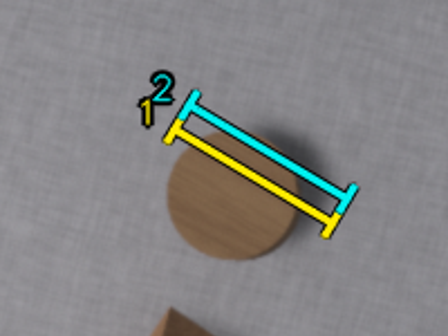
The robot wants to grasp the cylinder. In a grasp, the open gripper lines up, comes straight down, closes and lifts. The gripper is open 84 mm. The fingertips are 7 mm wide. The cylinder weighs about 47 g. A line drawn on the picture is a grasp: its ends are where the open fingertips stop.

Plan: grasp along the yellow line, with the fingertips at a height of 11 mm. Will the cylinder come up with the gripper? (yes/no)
yes
